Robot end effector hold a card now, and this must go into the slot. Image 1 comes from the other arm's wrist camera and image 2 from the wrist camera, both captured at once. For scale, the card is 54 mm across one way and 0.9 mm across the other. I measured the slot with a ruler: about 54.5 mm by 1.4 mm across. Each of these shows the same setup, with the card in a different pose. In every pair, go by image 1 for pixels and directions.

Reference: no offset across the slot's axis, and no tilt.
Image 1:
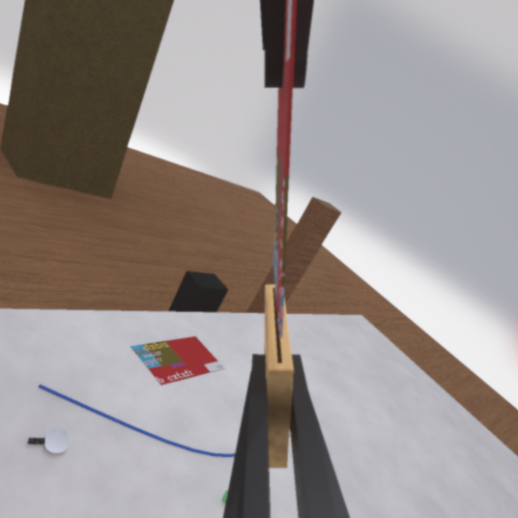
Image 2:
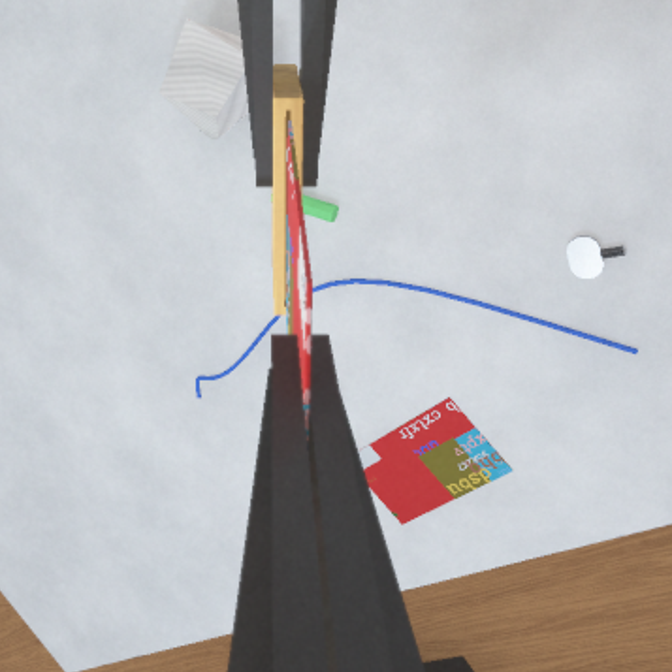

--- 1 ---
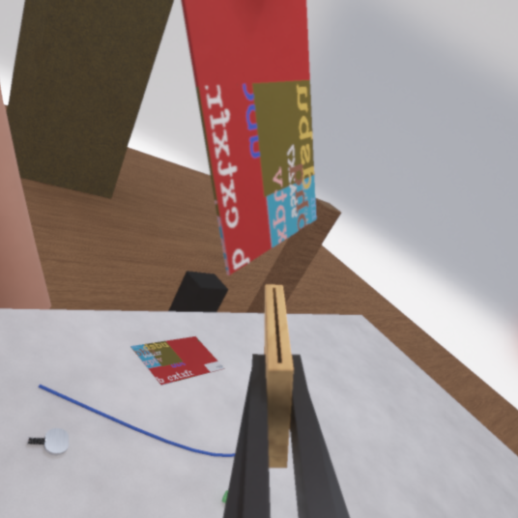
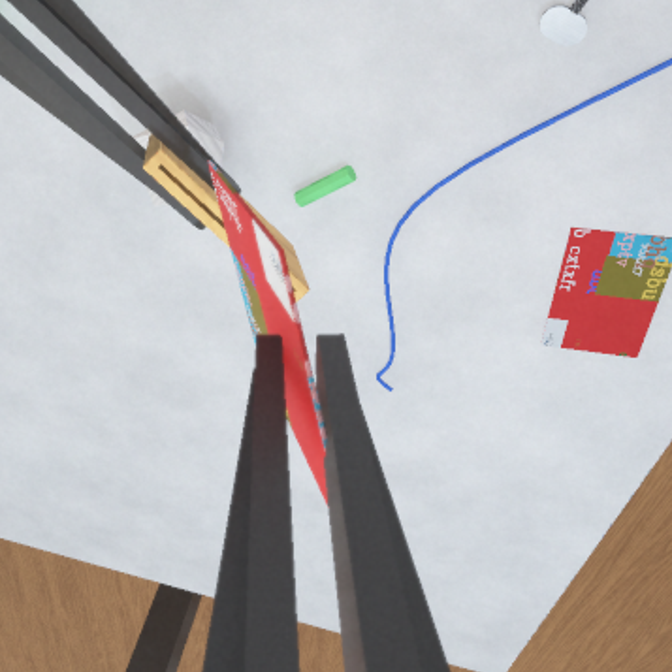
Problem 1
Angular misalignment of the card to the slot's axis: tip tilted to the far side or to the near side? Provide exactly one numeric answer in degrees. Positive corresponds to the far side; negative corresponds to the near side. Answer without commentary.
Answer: 0
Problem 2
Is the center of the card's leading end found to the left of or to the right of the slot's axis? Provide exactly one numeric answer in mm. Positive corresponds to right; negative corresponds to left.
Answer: -0.1
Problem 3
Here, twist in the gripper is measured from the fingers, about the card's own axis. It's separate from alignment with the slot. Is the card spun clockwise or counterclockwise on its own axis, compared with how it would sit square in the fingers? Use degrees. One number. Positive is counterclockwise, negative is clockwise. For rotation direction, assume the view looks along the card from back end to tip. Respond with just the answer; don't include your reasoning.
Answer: 13
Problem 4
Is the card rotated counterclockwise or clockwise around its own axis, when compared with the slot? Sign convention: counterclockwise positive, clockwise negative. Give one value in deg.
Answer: -32
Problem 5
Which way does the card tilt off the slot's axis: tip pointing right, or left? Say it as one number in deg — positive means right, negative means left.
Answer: 7
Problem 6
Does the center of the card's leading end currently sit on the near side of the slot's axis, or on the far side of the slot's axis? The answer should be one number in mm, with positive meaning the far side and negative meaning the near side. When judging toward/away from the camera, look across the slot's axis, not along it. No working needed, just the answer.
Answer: -0.1

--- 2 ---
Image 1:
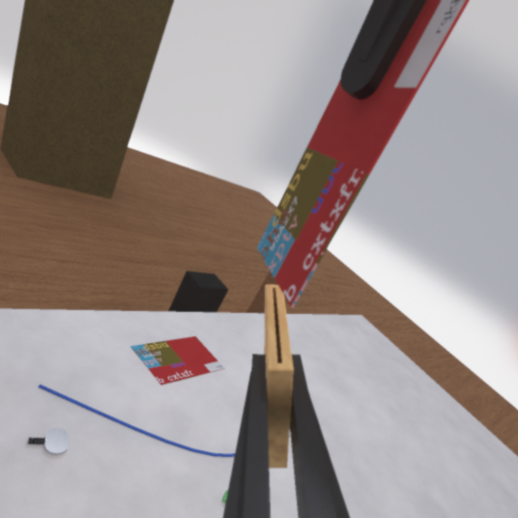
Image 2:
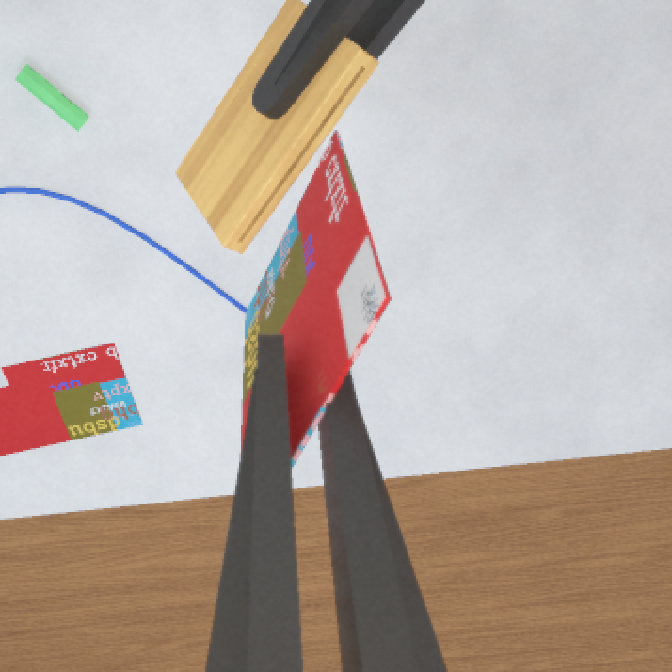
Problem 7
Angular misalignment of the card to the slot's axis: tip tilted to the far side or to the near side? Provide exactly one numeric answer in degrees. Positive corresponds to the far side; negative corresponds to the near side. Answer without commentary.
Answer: -5
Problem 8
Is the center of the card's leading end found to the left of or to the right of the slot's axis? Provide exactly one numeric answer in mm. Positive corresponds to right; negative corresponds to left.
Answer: -2.0
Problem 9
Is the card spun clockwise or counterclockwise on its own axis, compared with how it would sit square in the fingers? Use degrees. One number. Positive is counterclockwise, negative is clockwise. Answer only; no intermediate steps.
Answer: -24
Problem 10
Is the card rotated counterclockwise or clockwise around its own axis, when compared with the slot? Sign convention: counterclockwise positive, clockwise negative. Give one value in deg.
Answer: 12
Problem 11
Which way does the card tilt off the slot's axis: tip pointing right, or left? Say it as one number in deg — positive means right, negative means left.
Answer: -26
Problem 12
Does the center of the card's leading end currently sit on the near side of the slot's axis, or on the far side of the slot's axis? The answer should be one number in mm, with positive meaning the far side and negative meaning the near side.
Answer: 13.9

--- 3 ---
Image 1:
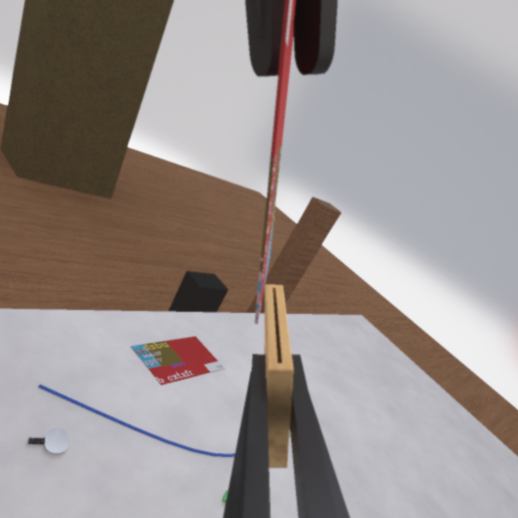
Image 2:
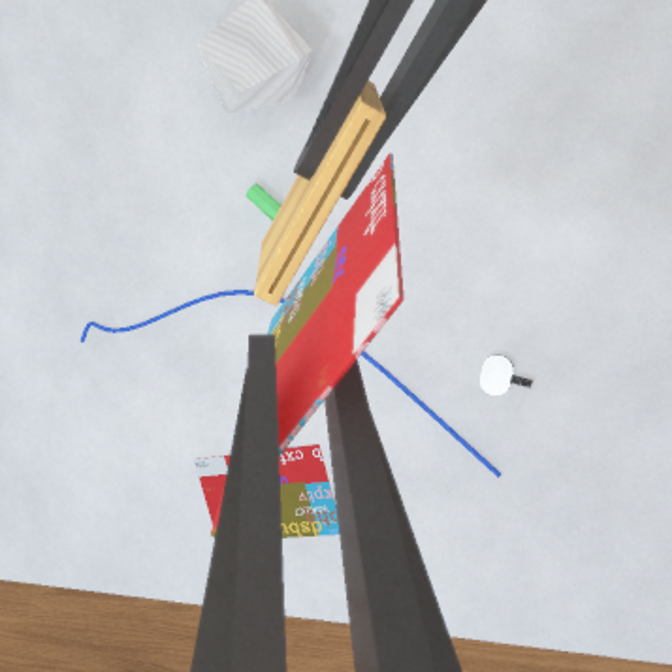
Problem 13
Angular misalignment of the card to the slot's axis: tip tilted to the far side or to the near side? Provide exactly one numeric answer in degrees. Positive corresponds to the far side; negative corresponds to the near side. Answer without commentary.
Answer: 0
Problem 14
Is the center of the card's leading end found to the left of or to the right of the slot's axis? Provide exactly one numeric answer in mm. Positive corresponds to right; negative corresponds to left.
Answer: -4.7
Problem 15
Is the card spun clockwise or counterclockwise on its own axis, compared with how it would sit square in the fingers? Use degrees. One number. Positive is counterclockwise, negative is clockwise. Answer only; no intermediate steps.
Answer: -32
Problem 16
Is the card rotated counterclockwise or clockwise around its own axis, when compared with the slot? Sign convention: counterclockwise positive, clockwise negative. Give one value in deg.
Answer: -5
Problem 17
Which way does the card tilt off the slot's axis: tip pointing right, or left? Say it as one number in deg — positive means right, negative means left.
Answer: -5
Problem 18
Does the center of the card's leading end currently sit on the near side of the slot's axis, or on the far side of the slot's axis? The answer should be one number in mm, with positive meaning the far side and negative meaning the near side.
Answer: 1.8

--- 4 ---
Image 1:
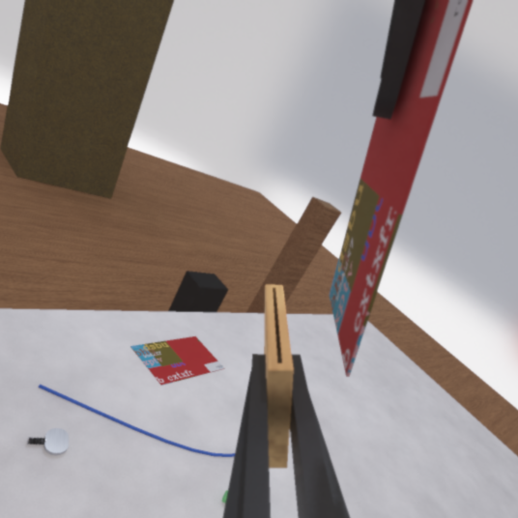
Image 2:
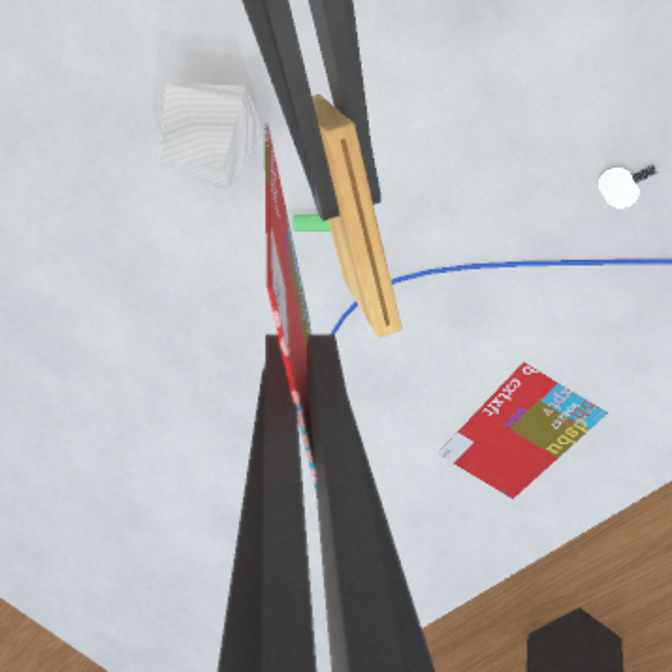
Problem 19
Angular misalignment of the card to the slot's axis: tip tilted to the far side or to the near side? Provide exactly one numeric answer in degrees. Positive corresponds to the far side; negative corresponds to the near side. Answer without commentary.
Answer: -2
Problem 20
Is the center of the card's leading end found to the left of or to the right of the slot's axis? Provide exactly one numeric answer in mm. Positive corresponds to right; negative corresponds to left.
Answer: 20.3
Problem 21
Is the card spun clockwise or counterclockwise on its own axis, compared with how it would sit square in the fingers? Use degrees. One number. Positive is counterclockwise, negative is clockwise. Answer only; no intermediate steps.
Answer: 12
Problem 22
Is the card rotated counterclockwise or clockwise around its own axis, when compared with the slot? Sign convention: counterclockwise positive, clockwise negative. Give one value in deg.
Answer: -4
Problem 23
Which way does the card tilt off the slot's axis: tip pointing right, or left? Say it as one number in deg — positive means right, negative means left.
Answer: -8
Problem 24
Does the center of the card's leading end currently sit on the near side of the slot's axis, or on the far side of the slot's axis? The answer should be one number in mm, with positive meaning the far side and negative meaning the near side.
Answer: -8.0
